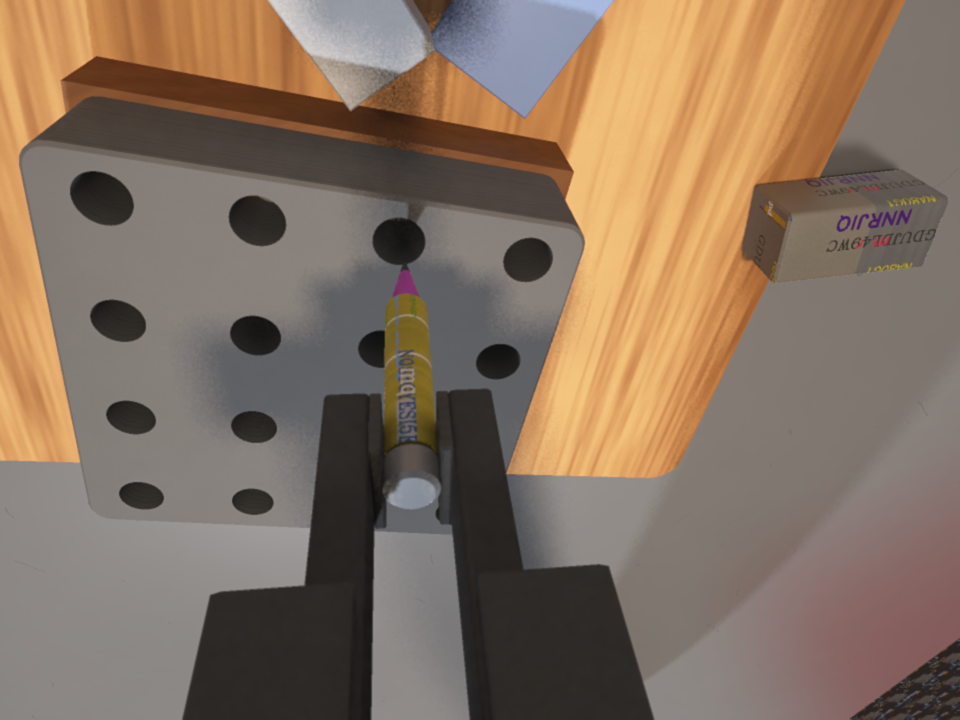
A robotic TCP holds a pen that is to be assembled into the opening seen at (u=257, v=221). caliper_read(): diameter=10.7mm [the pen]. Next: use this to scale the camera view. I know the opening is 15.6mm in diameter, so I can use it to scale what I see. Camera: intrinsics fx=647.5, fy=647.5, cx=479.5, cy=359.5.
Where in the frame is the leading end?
[404, 263]
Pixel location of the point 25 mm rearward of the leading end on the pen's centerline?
[406, 312]
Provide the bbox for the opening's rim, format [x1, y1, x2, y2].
[228, 195, 286, 246]
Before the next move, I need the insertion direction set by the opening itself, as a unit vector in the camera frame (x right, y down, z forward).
[-0.11, -0.61, 0.79]
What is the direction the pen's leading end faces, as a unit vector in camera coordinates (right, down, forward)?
[-0.11, -0.61, 0.78]
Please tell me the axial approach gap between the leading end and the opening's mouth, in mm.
8.8
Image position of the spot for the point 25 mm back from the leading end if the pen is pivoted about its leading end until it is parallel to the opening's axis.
[406, 311]
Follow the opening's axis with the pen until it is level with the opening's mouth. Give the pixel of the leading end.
[404, 249]
